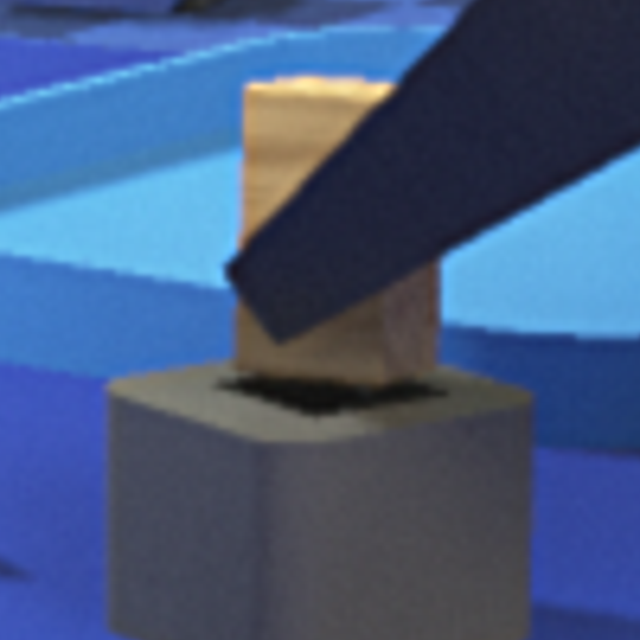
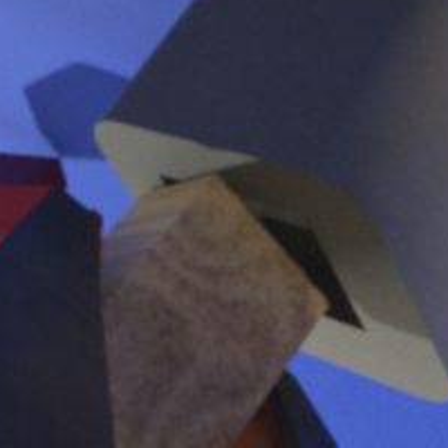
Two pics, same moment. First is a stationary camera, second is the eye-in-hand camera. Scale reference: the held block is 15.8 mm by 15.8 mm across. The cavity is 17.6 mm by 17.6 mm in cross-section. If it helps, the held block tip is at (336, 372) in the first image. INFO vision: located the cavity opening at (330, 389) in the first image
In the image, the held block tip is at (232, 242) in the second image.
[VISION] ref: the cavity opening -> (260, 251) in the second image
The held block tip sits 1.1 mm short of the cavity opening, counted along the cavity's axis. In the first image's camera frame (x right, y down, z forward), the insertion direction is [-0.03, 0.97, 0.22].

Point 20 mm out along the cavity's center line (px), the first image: (333, 192)
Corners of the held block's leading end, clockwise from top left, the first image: (238, 373), (295, 358), (431, 371), (378, 386)
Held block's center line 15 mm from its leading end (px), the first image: (342, 223)
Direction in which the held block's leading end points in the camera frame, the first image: [-0.05, 0.99, 0.11]
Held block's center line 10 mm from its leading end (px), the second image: (168, 322)
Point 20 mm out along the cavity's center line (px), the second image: (147, 440)
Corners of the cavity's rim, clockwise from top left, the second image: (157, 173), (305, 216), (366, 332), (223, 279)
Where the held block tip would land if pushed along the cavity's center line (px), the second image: (238, 233)
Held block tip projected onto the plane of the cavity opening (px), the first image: (336, 382)
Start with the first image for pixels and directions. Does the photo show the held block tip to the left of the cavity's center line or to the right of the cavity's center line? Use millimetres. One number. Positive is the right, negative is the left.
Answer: 0.5
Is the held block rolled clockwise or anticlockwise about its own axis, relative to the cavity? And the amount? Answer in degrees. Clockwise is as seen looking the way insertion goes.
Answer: 30° anticlockwise
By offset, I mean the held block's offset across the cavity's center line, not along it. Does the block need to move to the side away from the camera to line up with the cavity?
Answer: No
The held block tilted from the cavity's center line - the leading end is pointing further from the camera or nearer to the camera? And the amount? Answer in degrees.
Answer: 6° nearer
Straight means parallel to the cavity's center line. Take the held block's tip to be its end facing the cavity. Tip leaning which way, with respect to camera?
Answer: Toward the camera.
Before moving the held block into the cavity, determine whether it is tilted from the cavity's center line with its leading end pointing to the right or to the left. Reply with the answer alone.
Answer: Left
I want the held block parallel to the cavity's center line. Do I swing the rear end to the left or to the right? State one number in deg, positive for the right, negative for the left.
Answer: -2
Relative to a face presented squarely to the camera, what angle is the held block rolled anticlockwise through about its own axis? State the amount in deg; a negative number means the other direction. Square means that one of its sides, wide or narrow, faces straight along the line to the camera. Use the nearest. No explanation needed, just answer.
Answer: -21
